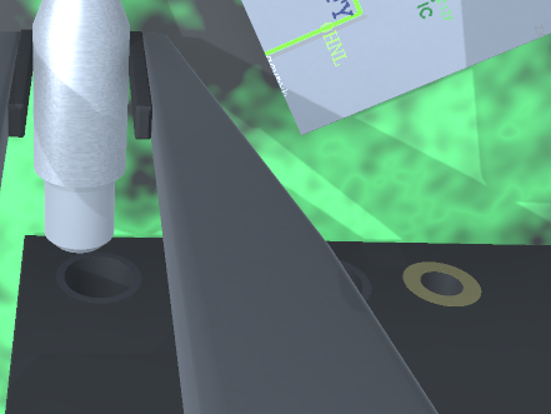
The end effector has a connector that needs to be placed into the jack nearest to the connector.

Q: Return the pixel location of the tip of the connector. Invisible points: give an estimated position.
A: (79, 240)
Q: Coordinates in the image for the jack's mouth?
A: (98, 276)
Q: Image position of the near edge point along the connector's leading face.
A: (78, 253)
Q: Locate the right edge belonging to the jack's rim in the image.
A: (133, 277)
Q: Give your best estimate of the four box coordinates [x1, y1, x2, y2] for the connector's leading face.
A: [55, 228, 103, 253]
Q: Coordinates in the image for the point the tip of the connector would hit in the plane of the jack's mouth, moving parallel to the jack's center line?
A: (78, 277)
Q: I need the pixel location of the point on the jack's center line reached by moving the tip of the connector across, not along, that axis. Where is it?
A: (99, 239)
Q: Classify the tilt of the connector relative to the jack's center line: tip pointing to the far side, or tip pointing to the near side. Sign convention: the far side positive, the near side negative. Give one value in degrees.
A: -3
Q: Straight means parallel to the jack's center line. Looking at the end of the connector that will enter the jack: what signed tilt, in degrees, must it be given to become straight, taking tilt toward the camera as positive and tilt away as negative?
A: -3°
